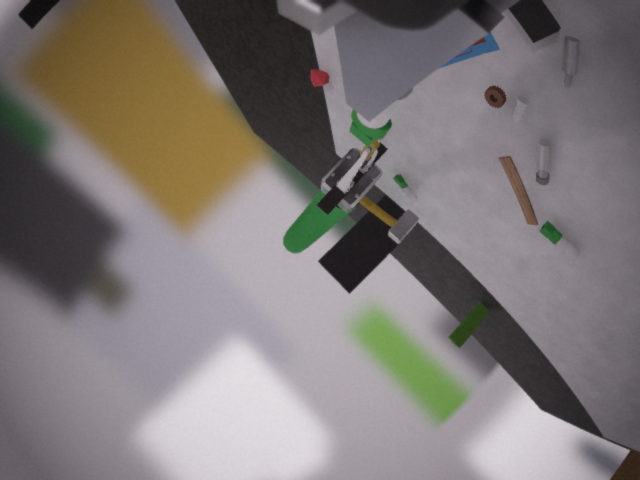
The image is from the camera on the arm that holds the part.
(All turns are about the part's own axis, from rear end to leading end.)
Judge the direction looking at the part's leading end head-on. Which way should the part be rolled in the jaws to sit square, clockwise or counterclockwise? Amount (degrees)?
0 deg
